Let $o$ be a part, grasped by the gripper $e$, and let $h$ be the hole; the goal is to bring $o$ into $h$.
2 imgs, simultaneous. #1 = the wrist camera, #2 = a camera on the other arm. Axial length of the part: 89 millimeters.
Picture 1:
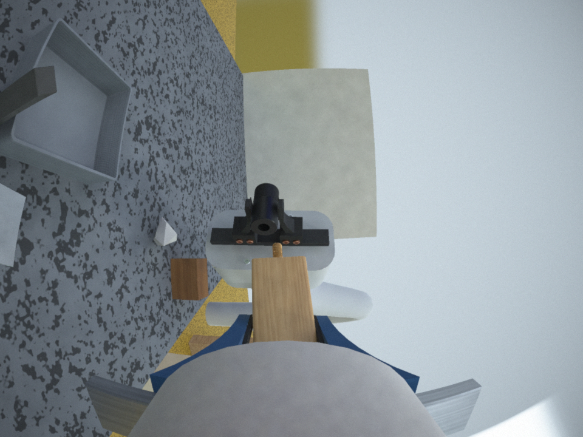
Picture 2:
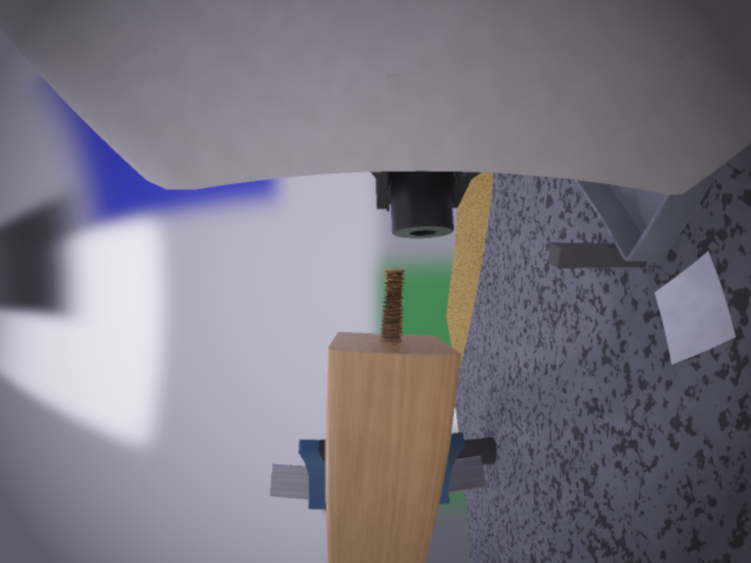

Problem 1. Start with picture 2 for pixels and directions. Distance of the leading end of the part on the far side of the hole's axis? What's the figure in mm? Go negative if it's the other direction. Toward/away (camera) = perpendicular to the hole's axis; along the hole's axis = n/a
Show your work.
Picture 2: tip at (394, 269), hole at (423, 233)
Picture 1: tip at (276, 245), hole at (263, 227)
Let g be the gap along the axis, d the offset away from picture 2's camera, and s the offset to the right in picture 2
s ≈ -7.9 mm
In picture 2 it looks 9.0 mm out along the axis: 0.98 g + 0.2 d + 0.01 s = 9.0
In picture 1 it looks 10.4 mm out along the axis: 0.78 g - 0.6 d + 0.15 s = 10.4
Solving: g = 10.4 mm, d = -5.7 mm
So: -5.7
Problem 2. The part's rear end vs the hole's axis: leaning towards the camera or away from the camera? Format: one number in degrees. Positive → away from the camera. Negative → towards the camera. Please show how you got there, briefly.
Tip at (394, 269)
50 mm back along its center line: (383, 450)
If it were straight, that would be at (398, 452)
The difference has a component of 0.9 px away from the camera
At about 1.67 px/mm, that's 0.9 / 1.67 = 0.5 mm
Its rear end leans asin(0.5 / 50) = 1° that way, so its tip points towards the camera
So: 1
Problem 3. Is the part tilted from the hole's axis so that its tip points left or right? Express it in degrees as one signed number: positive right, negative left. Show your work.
Tip at (394, 269)
50 mm back along its center line: (383, 450)
If it were straight, that would be at (398, 452)
The difference has a component of 15.4 px left
At about 3.62 px/mm, that's 15.4 / 3.62 = 4.3 mm
Its rear end leans asin(4.3 / 50) = 5° that way, so its tip points right
So: 5
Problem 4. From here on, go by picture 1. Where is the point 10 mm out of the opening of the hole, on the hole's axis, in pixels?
(262, 240)
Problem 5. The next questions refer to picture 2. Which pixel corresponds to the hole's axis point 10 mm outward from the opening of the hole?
(424, 269)
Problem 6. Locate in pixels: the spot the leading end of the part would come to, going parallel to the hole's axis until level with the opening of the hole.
(393, 229)
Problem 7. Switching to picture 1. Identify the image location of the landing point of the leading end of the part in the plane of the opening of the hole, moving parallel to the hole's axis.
(277, 232)
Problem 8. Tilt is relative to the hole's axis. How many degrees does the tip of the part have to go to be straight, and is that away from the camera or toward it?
2°, toward the camera
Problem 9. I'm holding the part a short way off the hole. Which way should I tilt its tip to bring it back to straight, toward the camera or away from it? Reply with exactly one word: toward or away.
toward
